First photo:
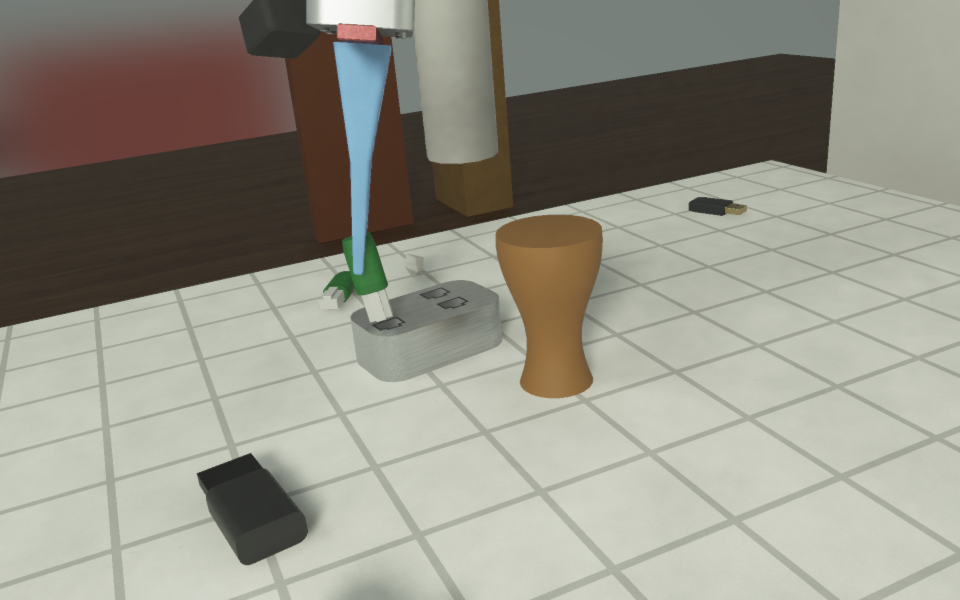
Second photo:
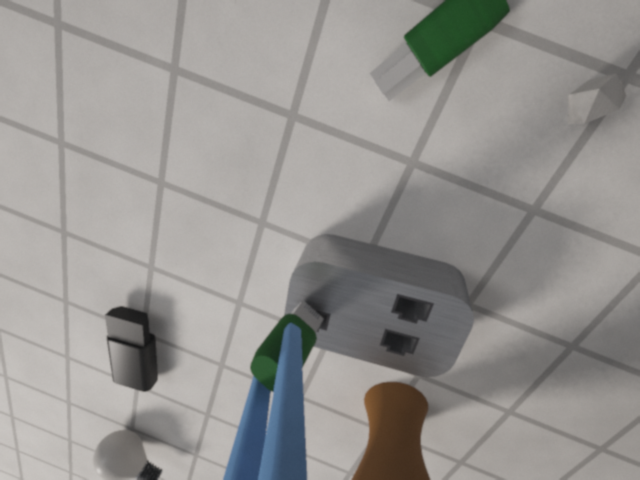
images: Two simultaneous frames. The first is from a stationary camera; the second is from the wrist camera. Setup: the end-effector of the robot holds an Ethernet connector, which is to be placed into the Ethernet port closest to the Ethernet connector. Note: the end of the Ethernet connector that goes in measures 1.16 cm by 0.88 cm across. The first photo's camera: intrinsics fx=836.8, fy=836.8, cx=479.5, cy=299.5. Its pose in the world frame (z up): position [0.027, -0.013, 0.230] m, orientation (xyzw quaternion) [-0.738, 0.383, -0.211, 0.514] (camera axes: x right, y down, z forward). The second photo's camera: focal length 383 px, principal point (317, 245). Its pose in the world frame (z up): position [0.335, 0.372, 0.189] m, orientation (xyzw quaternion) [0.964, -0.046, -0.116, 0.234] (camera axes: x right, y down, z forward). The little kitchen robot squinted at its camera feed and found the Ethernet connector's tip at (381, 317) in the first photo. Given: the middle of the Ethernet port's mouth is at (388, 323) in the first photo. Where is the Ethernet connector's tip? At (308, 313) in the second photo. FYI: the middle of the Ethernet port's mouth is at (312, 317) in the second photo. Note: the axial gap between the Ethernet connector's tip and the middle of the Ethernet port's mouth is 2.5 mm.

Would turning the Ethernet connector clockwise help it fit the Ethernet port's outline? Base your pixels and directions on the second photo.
No.
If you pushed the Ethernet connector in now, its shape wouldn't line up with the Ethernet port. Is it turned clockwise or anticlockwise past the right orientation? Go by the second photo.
It's turned clockwise past it.
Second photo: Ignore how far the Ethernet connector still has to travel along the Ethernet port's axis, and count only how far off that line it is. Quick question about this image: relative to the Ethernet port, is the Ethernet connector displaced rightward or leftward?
It's displaced leftward.
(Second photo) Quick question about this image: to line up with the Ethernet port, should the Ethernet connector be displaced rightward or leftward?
It should be displaced rightward.
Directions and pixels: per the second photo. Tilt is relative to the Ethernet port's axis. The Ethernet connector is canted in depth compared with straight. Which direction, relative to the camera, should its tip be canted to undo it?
Toward the camera
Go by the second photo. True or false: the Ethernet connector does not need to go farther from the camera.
False
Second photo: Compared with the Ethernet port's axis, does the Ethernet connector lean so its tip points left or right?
right
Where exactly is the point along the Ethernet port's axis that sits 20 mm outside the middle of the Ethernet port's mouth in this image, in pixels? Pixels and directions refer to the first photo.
(383, 286)
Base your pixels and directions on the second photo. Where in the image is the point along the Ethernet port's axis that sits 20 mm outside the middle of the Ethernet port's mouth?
(301, 350)
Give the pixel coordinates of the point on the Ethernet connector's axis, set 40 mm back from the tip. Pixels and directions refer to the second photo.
(273, 368)
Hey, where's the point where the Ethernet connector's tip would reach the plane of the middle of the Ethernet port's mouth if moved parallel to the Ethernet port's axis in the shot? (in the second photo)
(309, 310)
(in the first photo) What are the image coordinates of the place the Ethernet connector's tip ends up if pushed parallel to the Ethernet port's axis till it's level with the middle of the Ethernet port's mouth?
(382, 322)
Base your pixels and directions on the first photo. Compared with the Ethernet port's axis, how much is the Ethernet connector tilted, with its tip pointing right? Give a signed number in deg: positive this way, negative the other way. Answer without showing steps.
9
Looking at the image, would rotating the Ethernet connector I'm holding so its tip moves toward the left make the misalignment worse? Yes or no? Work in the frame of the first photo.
No
